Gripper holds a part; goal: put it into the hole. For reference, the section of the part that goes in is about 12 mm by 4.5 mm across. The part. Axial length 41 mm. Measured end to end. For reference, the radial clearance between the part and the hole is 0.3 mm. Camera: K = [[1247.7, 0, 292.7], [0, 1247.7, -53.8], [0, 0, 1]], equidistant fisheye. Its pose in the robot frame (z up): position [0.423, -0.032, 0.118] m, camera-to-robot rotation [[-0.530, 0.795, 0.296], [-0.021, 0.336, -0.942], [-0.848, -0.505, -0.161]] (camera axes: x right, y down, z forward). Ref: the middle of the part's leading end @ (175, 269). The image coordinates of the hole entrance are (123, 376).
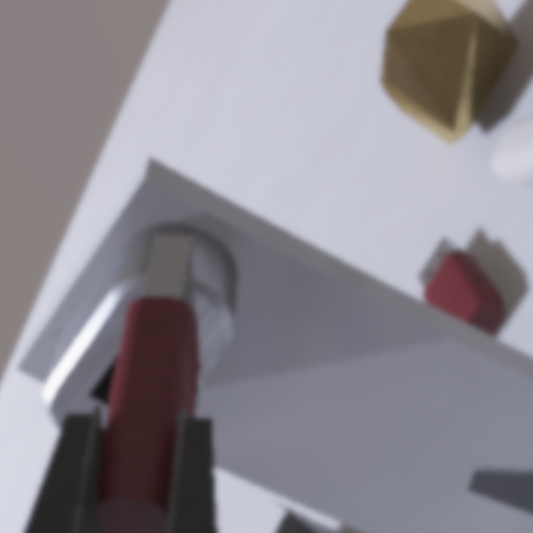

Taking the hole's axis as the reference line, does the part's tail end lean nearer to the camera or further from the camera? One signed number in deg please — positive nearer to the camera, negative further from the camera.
-9

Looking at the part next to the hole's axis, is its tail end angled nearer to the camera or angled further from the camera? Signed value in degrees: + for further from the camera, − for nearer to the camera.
9

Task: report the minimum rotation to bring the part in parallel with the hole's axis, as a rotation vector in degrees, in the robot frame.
[4, 0, 8]

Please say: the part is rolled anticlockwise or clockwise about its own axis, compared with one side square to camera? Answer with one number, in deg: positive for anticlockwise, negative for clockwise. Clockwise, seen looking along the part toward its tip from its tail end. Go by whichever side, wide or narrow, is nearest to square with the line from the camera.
10

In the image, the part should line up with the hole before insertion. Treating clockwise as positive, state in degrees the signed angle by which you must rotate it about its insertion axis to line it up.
+32°

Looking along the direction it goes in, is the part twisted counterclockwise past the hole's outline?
Yes.

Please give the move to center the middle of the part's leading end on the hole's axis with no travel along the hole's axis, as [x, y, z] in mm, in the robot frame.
[23.5, 0.0, -4.2]

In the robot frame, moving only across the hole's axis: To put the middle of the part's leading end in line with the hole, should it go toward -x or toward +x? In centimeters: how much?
2.3 cm +x

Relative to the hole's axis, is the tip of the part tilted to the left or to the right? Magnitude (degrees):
1 deg left

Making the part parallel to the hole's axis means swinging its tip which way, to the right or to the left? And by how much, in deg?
1 deg right

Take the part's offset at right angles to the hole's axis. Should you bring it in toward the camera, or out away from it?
Out away from it

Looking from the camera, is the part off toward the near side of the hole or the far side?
Near side
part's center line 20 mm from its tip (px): (157, 387)
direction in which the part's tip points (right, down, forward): [0.03, -0.48, 0.88]
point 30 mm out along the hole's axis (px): (91, 528)
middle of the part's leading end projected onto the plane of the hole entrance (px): (179, 247)
